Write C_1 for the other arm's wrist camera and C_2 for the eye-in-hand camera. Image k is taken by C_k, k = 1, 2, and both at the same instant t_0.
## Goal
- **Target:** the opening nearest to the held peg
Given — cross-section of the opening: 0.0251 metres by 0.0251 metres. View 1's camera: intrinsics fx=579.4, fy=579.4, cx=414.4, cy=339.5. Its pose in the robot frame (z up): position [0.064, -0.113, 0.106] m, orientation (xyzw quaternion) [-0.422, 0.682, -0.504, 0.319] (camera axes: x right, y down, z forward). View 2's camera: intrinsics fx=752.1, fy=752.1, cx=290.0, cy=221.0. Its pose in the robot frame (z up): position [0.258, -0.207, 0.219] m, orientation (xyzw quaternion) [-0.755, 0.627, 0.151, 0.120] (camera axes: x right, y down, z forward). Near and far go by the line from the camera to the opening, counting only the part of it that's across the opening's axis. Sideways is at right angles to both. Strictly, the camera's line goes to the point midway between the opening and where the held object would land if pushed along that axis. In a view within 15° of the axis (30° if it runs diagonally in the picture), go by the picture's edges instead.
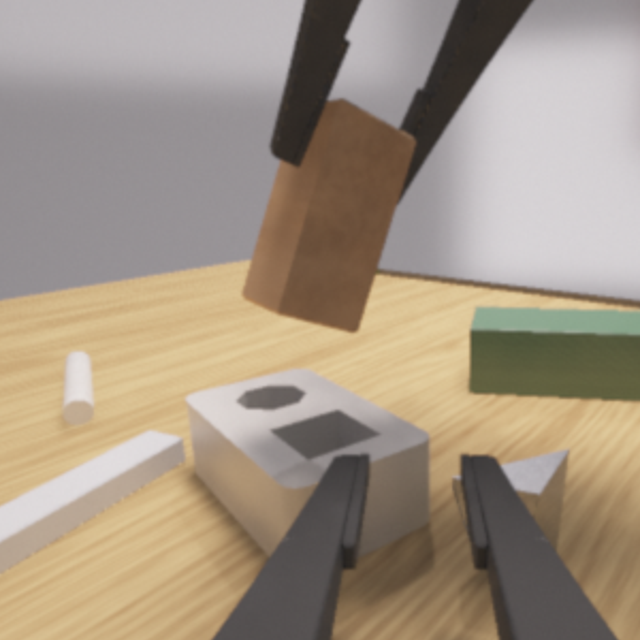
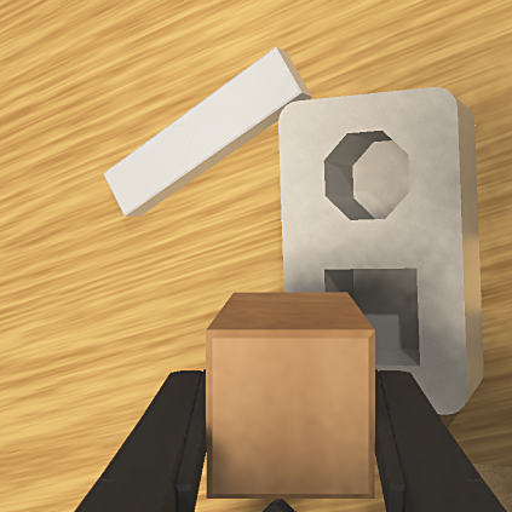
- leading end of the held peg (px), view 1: (298, 316)
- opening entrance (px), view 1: (324, 432)
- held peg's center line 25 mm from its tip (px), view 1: (324, 229)
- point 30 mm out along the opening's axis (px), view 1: (319, 338)
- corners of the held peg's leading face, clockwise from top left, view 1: (245, 299), (314, 317), (352, 333), (278, 315)
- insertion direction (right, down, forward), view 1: [0.01, 0.96, 0.29]
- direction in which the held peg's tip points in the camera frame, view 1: [-0.29, 0.95, 0.05]
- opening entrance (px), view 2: (371, 316)
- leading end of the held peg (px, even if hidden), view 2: (290, 348)
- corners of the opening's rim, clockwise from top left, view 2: (324, 269), (416, 268), (420, 366), (327, 362)
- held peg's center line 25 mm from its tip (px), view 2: (290, 372)
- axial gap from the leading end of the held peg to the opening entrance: 38.2 mm
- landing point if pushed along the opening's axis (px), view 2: (344, 324)
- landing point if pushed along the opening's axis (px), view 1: (306, 441)

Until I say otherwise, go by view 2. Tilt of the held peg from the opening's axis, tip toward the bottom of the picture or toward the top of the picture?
up

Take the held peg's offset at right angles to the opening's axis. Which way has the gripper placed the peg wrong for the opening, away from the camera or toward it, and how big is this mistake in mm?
Away from the camera, 7.6 mm.

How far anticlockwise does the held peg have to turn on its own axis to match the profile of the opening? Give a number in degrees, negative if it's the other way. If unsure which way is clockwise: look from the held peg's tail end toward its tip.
2

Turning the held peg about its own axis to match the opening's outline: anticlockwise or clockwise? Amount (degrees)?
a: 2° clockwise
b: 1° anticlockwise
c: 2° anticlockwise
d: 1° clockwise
c

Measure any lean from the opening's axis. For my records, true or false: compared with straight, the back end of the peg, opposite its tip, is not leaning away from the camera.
True

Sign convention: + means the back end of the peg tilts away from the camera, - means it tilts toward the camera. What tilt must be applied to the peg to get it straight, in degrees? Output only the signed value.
+20

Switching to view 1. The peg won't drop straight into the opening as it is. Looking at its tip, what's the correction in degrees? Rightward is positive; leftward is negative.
+20°

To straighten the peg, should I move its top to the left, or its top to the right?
Top to the left
